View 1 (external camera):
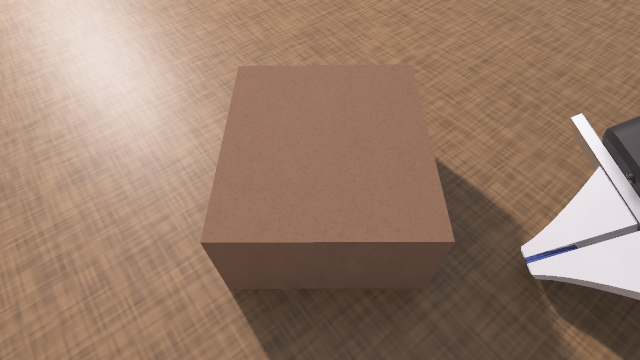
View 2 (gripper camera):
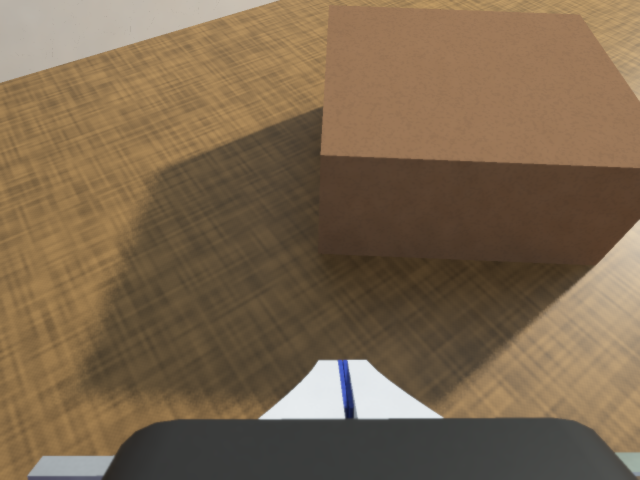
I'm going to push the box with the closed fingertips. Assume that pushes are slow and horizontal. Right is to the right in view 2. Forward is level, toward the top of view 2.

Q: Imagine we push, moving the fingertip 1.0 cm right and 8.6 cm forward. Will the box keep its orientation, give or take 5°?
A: No
